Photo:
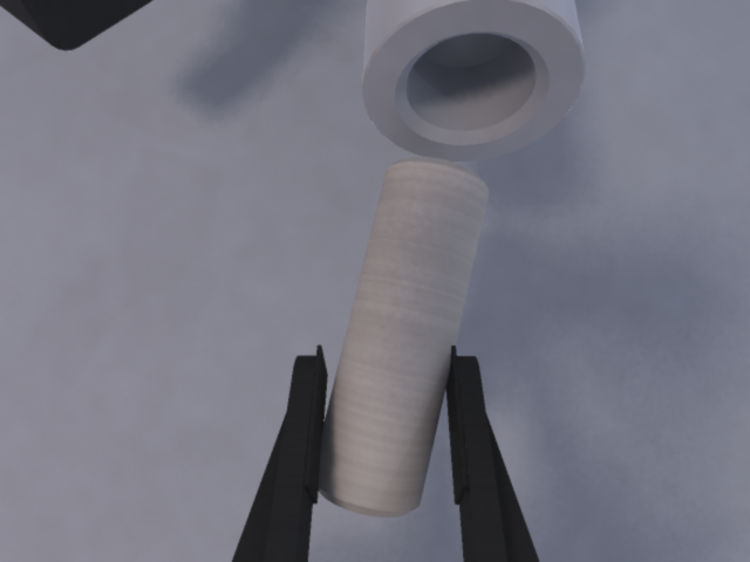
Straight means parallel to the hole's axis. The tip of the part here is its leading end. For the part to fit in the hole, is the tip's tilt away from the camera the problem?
No
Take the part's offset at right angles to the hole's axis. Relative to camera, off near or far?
Far
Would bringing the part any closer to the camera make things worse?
No
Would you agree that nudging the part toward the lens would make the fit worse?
No
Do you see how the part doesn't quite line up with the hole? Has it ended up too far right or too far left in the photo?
It's ended up too far left.
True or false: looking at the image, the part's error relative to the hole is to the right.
False
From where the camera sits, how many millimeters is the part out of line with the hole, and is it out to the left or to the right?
6.5 mm, to the left
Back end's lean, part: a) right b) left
b
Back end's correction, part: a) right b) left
a
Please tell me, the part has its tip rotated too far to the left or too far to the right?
Too far to the right.
